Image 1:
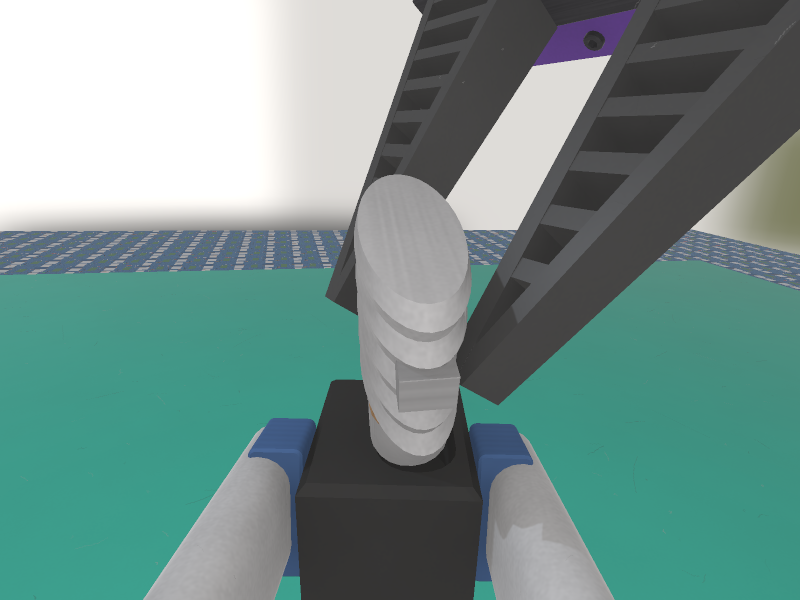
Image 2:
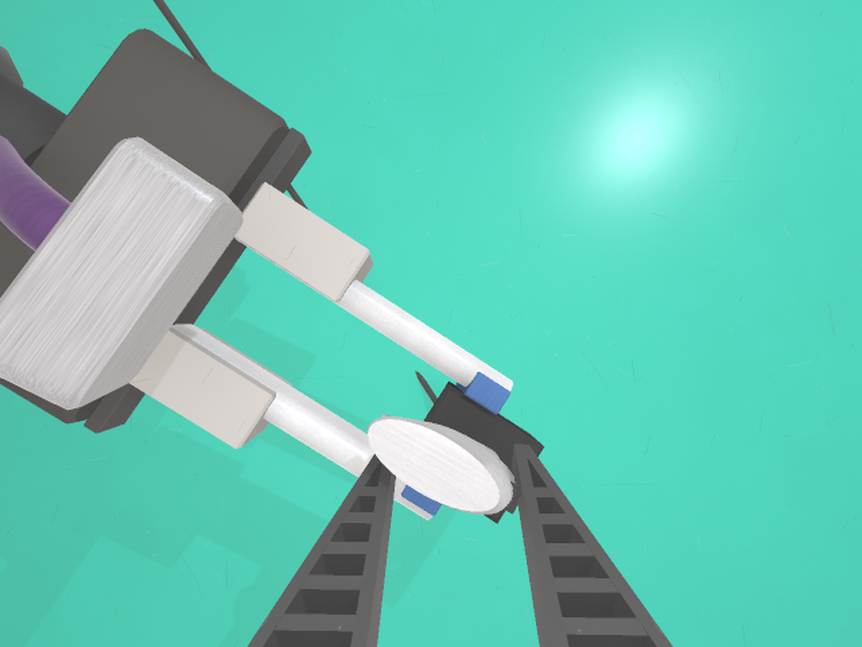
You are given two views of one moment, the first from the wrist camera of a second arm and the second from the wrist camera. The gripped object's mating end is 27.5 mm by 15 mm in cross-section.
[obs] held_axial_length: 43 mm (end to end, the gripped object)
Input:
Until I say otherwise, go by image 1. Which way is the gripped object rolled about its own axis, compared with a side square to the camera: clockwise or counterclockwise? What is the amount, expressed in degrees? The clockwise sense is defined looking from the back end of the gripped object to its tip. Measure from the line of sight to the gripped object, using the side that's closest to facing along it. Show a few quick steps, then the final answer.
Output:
Across its tip, its midline runs from [370, 414] to [438, 408]
Square to the camera, that would run from [370, 410] to [439, 412]
So it's rolled about 8° counterclockwise
Final answer: 8° counterclockwise
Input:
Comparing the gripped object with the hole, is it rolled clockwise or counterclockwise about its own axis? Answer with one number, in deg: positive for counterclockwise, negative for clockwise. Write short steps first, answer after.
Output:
Across its tip, its midline runs from [370, 414] to [438, 408]
Matched to the hole, that would run from [370, 410] to [439, 412]
So it's rolled about 8° counterclockwise
Final answer: +8
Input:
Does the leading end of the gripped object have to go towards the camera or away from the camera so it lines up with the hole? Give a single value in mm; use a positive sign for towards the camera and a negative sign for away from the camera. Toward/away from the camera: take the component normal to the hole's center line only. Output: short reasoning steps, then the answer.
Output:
Tip at [404, 411], hole at [415, 428]
Gap along the axis ≈ 4.1 mm
Pushed straight in, it lands at [404, 428]
Its miss has a component of 0.4 px towards the camera
Scale that way ≈ 2.7 px/mm
Offset = 0.4 / 2.7 = 0.1 mm
Final answer: -0.1
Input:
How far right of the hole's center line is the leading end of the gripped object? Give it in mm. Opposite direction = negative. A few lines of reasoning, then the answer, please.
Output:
Tip at [404, 411], hole at [415, 428]
Gap along the axis ≈ 4.1 mm
Pushed straight in, it lands at [404, 428]
Its miss has a component of 11.3 px left
Scale that way ≈ 4.76 px/mm
Offset = 11.3 / 4.76 = 2.4 mm
Final answer: -2.4
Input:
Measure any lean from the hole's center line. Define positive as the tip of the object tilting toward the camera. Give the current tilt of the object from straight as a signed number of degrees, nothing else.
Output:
-18
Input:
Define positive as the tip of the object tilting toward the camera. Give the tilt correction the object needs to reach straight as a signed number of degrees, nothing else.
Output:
18
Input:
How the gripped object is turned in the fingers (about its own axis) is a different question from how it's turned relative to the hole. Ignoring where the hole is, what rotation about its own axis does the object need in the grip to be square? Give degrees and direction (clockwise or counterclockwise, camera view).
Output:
27° counterclockwise
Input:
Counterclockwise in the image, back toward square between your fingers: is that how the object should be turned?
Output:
Yes
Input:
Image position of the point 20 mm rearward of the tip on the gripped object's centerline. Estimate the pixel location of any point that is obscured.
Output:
[406, 338]
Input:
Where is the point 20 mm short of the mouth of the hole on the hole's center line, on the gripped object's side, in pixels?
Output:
[419, 341]
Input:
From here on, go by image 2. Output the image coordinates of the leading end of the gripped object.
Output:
[465, 459]
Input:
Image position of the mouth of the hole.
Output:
[461, 462]
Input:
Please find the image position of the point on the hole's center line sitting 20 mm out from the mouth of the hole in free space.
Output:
[463, 476]
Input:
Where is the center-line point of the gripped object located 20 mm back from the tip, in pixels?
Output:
[451, 460]
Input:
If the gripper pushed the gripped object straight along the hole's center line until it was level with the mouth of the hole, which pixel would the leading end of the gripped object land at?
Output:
[465, 456]
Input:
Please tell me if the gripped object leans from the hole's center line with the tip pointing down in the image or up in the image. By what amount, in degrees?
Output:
10° down
